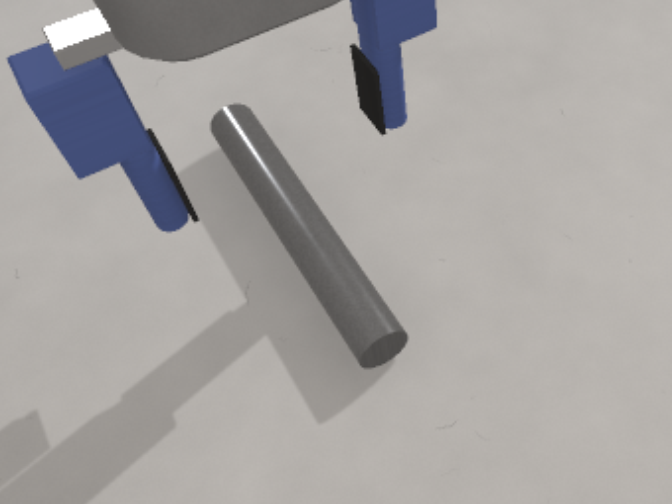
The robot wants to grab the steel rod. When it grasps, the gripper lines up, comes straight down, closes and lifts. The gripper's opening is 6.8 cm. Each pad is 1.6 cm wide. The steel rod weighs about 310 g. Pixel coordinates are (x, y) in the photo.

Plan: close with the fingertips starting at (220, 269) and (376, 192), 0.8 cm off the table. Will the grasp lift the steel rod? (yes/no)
yes
